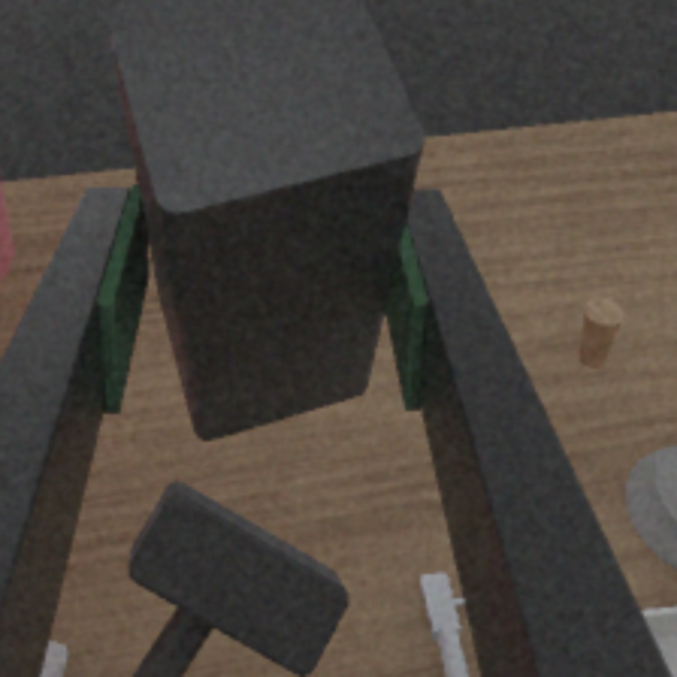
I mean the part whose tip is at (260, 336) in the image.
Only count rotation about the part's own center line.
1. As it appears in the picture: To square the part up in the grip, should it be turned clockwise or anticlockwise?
Clockwise
